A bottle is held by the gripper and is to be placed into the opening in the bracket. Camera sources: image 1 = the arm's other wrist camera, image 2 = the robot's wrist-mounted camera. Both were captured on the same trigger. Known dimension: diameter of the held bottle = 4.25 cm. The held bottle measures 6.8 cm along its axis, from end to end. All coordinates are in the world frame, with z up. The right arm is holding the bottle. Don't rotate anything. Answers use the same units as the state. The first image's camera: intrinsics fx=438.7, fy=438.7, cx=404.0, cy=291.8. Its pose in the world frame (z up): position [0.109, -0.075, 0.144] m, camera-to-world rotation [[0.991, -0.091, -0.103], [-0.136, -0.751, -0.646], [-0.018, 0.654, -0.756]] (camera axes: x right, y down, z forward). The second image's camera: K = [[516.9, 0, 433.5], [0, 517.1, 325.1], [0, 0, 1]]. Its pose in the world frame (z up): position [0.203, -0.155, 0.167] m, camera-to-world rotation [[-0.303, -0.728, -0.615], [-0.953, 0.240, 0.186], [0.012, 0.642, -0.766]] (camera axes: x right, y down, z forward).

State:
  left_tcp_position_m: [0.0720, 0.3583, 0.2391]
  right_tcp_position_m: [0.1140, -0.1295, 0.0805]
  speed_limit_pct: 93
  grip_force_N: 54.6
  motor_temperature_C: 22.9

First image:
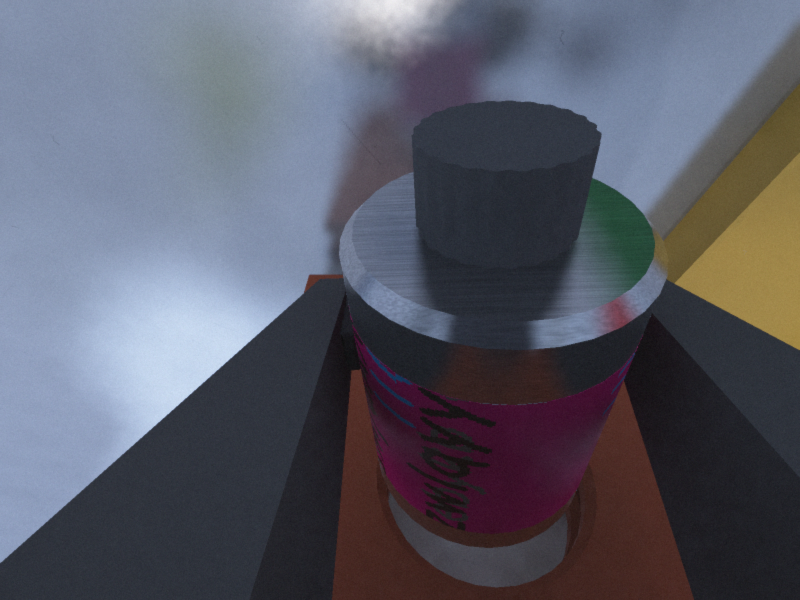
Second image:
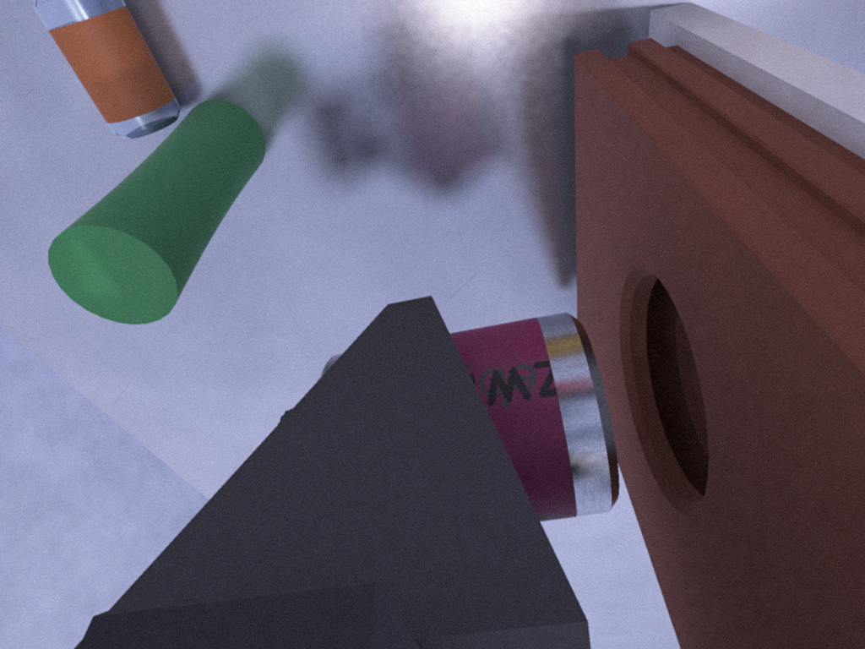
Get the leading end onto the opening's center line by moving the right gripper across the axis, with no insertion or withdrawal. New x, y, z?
[0.1171, -0.1299, 0.0797]
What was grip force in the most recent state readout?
54.6 N
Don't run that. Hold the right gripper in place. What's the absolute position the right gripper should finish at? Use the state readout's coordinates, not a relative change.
[0.1140, -0.1295, 0.0805]
